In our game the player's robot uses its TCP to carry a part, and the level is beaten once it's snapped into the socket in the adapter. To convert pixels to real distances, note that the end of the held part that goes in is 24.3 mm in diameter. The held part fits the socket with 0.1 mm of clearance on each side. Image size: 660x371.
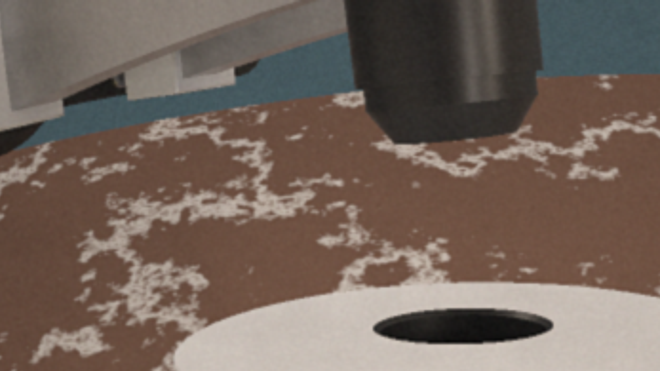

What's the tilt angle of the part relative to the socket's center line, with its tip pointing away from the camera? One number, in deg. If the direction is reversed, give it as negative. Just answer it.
4
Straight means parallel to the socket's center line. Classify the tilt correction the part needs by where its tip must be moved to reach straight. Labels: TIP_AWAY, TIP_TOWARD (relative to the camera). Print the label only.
TIP_TOWARD
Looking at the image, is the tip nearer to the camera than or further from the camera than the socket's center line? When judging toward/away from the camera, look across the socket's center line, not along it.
further
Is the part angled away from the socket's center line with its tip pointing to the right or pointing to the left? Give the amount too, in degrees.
right, 5 deg
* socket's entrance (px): [463, 324]
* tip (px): [455, 136]
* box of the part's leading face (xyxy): [393, 129, 517, 144]
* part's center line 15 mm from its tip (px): [444, 33]
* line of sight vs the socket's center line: 78 deg
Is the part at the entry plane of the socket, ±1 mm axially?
no
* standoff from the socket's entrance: 27.2 mm
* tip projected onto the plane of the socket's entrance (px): [459, 321]
